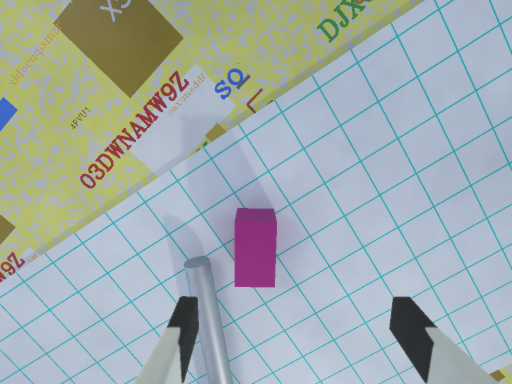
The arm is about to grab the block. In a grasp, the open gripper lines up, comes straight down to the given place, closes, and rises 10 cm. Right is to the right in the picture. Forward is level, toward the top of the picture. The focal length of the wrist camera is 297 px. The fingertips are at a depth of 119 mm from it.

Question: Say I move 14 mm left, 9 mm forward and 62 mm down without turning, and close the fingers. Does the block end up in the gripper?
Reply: Yes

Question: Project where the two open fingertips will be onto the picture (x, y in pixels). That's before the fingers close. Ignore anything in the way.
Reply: (194, 234) and (322, 234)

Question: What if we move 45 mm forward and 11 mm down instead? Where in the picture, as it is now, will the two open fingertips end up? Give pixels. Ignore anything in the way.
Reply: (198, 197) and (389, 197)
